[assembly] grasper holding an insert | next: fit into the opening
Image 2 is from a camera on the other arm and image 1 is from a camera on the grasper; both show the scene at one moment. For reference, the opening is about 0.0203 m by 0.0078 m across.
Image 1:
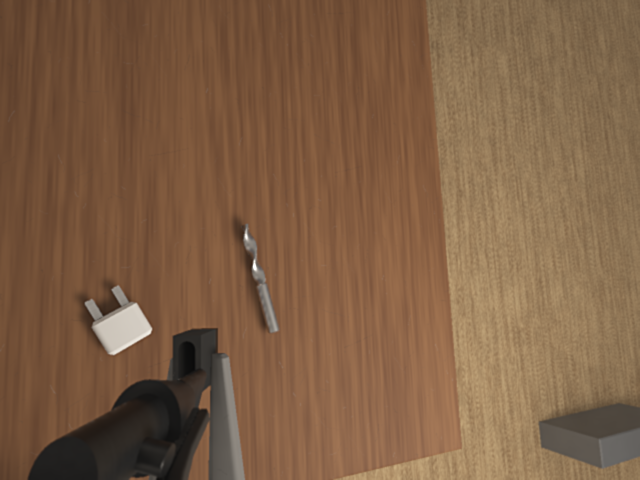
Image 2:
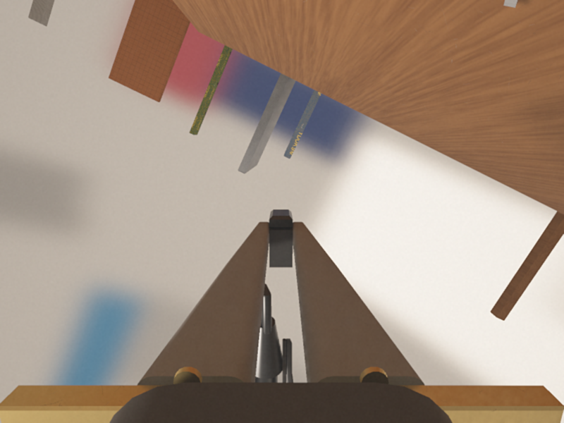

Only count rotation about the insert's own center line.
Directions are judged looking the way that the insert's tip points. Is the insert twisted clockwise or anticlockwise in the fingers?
Clockwise
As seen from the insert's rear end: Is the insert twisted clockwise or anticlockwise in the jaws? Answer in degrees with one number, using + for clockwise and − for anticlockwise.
+14
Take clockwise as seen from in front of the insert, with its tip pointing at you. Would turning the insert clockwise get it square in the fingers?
Yes
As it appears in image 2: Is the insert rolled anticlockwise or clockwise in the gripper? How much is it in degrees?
14 deg anticlockwise
